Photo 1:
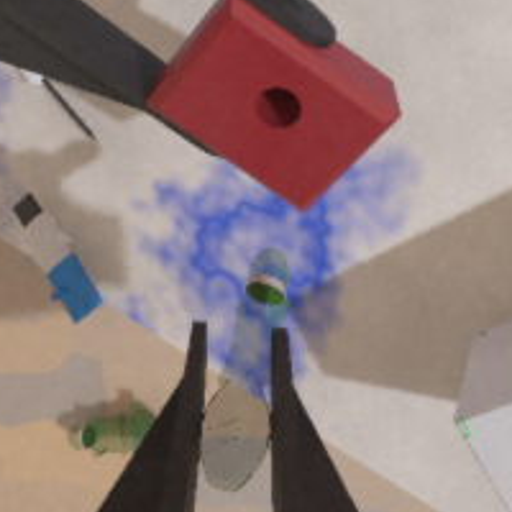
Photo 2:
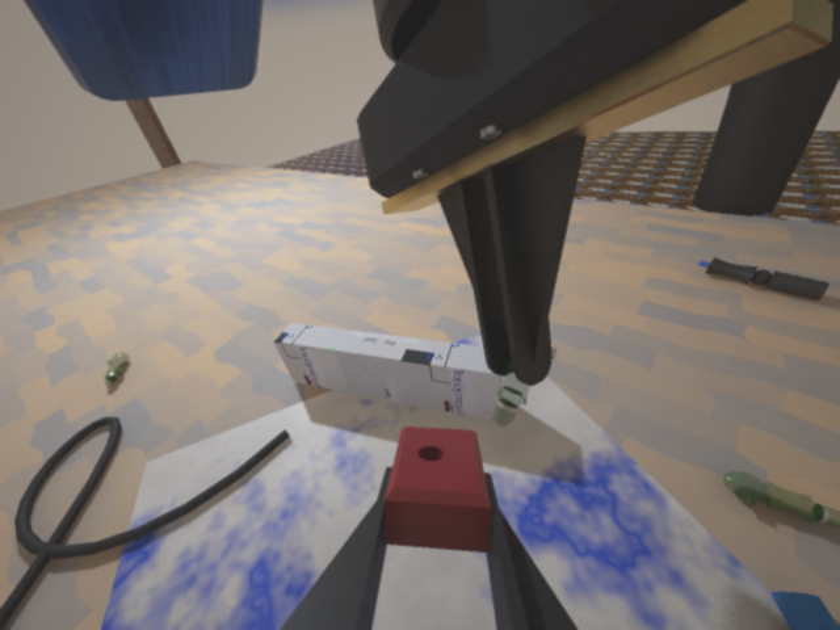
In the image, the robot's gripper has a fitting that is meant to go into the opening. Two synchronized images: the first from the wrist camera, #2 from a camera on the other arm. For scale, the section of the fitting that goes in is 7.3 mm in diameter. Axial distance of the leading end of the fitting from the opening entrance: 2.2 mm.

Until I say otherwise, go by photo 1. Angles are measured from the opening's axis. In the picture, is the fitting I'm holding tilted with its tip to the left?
No

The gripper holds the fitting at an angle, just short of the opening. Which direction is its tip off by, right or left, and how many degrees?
Right, 7 degrees

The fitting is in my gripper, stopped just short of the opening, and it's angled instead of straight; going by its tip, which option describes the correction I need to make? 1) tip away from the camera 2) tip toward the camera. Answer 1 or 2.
1

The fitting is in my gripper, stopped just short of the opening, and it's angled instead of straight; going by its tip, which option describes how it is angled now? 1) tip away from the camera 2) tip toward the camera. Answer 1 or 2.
2

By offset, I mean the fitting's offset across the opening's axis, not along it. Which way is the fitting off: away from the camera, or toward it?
away

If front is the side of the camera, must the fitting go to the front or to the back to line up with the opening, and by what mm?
To the front, 30.6 mm.

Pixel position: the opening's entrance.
(278, 108)

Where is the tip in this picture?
(273, 254)

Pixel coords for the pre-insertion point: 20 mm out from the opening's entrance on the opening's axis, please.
(271, 174)

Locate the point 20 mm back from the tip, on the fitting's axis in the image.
(250, 359)

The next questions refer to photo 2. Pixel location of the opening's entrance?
(430, 453)

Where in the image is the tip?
(500, 423)

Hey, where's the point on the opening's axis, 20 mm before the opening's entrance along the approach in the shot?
(431, 394)

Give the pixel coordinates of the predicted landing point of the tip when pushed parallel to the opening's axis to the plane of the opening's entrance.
(500, 429)

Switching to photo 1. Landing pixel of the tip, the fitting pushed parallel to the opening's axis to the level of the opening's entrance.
(274, 246)

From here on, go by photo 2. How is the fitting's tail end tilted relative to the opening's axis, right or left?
Right

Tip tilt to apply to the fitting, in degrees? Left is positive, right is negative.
-17°
